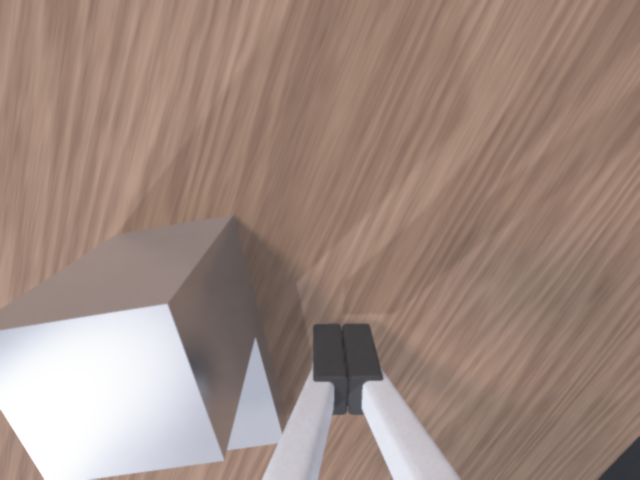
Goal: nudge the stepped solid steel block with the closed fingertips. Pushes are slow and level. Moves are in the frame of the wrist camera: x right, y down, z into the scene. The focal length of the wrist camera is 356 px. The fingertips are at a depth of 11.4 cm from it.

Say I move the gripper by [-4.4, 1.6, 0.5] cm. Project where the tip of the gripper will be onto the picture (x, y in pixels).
[207, 384]

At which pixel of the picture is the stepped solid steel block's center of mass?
[175, 340]

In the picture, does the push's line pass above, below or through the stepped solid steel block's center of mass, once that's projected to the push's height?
Below it

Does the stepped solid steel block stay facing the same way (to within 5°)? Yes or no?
No

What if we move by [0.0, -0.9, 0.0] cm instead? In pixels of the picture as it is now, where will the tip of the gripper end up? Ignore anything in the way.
[341, 311]

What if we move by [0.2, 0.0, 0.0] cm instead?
[346, 339]
